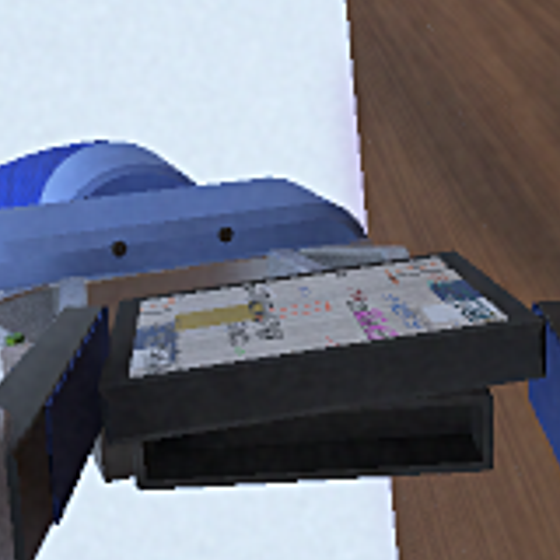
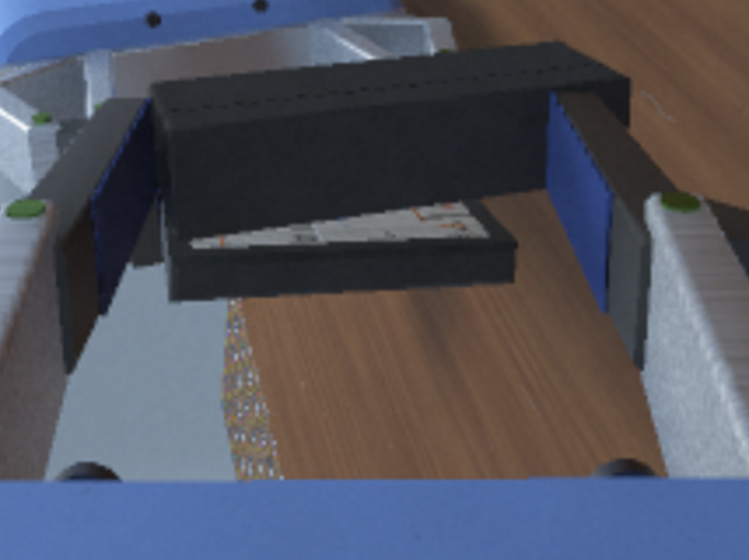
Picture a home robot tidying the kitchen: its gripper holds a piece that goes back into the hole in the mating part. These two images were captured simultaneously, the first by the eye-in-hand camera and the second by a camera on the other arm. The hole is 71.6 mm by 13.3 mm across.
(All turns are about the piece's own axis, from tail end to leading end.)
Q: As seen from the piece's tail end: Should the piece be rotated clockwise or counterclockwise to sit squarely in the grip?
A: clockwise
